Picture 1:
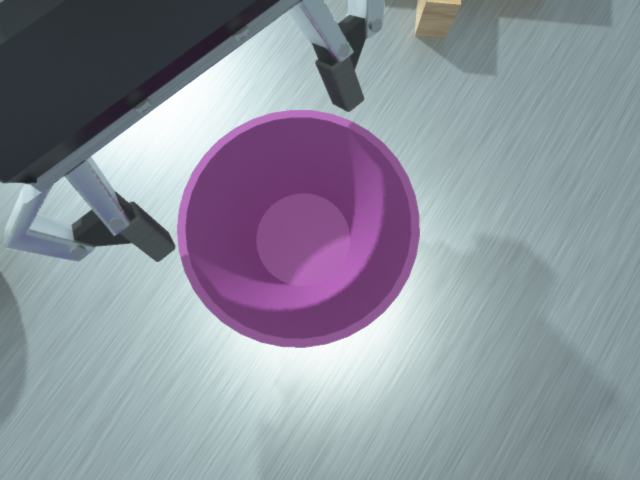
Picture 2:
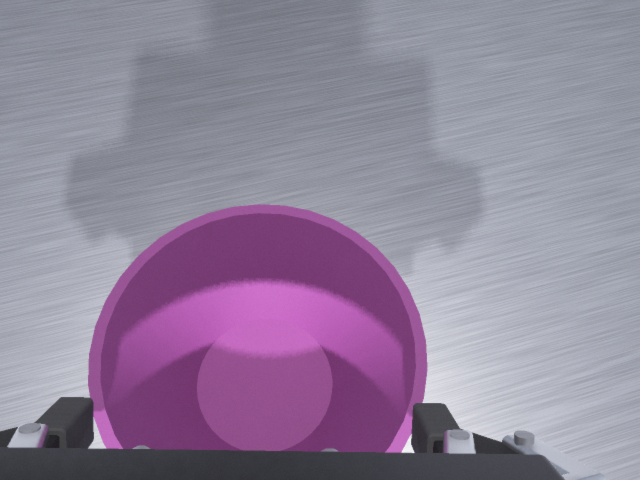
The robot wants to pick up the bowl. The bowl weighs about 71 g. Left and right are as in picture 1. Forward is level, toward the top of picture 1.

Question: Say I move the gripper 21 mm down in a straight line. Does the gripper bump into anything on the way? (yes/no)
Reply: yes
